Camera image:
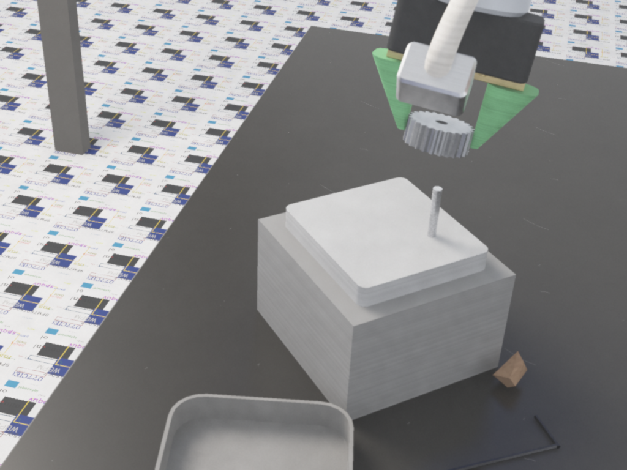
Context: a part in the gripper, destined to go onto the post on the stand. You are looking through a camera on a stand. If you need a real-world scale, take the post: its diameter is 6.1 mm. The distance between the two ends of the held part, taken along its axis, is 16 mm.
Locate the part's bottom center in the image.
(435, 145)
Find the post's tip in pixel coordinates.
(437, 188)
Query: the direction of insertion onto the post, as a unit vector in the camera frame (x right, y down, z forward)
[-0.04, 0.83, 0.55]
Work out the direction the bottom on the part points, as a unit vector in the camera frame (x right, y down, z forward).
[-0.20, 0.90, 0.39]
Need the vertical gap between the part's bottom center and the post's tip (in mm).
31.6
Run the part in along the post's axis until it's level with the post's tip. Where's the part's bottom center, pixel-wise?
(429, 188)
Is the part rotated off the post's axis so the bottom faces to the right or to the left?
left
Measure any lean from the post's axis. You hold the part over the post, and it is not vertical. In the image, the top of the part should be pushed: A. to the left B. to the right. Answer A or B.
A
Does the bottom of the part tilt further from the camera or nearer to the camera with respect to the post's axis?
nearer
